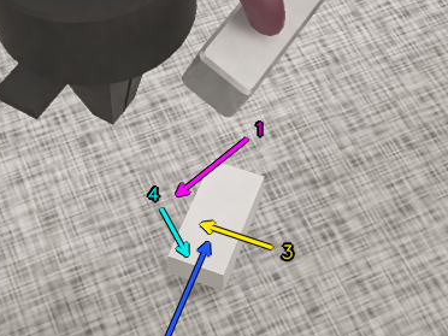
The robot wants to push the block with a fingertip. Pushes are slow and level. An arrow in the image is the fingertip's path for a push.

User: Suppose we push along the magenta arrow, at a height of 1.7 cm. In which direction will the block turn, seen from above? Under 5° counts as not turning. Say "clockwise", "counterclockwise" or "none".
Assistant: counterclockwise
